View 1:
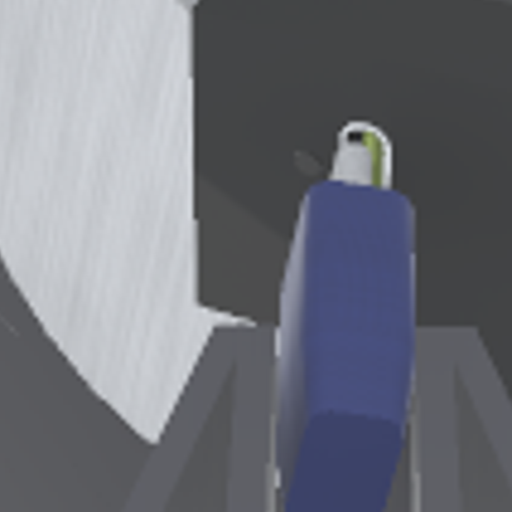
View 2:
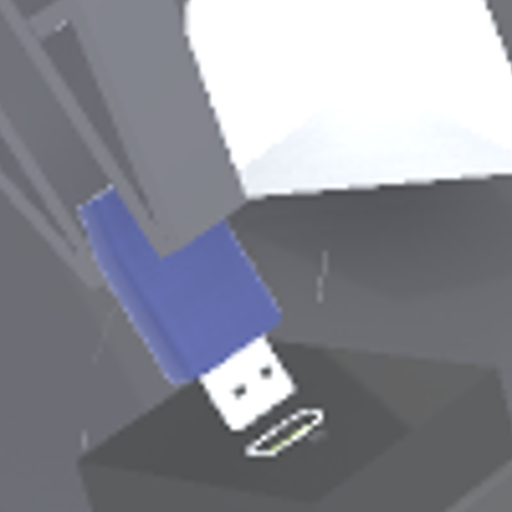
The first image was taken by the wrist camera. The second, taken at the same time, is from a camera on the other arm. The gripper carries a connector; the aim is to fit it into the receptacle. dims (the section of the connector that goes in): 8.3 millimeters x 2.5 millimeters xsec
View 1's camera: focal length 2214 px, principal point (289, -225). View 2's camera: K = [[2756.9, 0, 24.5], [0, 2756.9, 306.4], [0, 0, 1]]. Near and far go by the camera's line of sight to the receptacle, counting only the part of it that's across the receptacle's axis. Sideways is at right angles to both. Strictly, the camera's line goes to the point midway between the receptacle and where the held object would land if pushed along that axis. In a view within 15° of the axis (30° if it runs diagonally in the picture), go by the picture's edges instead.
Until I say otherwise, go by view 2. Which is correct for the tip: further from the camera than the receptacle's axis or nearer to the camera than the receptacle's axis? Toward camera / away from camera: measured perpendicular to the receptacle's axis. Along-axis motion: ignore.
Nearer
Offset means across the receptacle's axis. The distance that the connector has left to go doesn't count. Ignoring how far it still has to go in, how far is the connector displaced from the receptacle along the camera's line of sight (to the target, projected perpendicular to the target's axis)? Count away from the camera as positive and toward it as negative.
-1 mm
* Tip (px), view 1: (346, 186)
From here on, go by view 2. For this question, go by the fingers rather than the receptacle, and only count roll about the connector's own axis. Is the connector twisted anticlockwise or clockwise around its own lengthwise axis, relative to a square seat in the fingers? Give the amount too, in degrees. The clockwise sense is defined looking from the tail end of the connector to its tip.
Clockwise, 11 degrees
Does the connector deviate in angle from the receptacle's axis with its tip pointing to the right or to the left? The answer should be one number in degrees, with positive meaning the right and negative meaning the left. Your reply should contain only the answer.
+15
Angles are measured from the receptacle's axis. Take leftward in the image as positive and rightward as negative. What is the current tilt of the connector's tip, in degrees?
-15°
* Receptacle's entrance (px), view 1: (364, 176)
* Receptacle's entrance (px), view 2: (285, 433)
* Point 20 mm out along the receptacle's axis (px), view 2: (233, 258)
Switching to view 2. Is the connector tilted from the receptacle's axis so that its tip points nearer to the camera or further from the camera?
Nearer
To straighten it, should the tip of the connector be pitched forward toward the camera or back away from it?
The tip should be pitched back away from the camera.
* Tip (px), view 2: (264, 411)
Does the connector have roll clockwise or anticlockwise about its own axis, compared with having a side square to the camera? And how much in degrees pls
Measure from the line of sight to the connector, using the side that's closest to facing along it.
Unclear from this view: somewhere between 11 degrees anticlockwise and 40 degrees anticlockwise. I'd look again from closer, or from another side.
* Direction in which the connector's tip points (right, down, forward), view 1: [0.03, -0.48, 0.88]
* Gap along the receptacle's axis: 0.004 m
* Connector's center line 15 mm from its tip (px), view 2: (187, 286)
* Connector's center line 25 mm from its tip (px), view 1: (343, 443)
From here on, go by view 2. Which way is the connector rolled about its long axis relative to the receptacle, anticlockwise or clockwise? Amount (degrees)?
Clockwise, 10 degrees
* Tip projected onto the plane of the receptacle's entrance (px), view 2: (274, 442)
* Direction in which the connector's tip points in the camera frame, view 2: [0.53, 0.85, 0.07]
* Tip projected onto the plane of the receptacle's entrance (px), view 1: (363, 155)
